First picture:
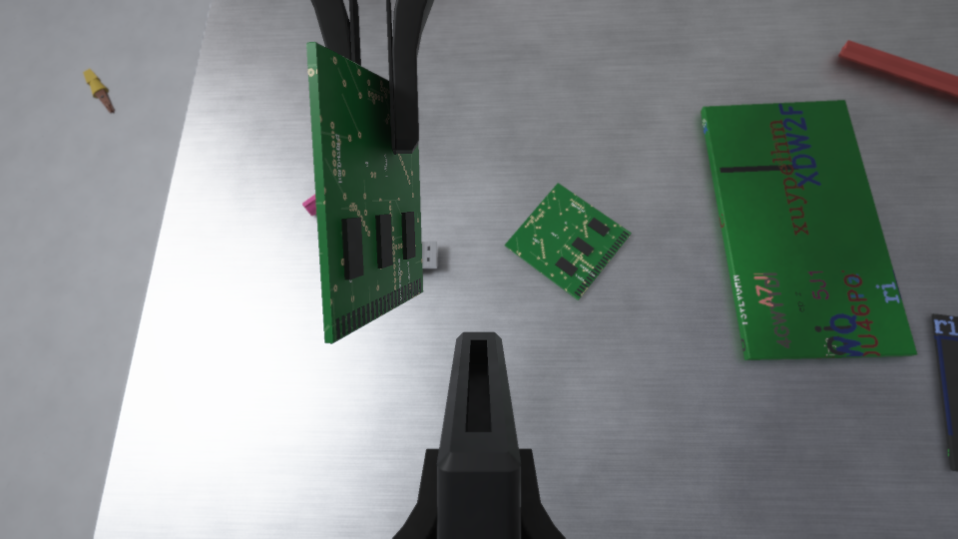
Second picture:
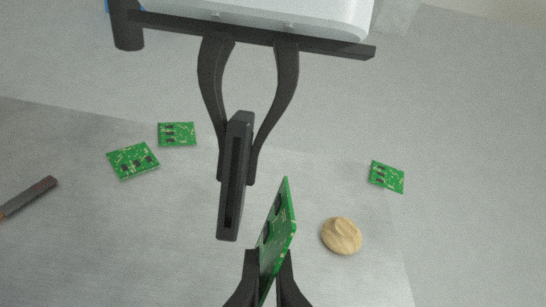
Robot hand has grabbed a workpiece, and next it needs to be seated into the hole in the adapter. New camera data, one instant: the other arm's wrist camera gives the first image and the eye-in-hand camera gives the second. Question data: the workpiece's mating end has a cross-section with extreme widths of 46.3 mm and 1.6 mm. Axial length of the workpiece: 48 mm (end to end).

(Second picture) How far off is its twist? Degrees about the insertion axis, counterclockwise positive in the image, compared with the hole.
-12.8

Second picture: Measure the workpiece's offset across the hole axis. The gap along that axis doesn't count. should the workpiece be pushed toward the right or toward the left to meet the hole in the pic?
toward the left

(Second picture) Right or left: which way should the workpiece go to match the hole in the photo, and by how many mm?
Left, 20.2 mm

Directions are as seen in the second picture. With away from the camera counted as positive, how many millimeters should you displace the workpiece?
-10.1 mm

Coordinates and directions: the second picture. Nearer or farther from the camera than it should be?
farther

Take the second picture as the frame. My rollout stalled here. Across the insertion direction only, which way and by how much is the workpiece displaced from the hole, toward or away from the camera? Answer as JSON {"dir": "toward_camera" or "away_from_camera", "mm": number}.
{"dir": "away_from_camera", "mm": 10.1}

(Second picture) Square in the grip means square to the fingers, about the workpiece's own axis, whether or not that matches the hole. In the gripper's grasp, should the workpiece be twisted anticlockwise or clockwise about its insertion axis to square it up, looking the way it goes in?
Anticlockwise

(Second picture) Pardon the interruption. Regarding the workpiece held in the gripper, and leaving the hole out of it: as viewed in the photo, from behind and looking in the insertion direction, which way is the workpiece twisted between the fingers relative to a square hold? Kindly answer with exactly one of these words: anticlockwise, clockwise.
clockwise
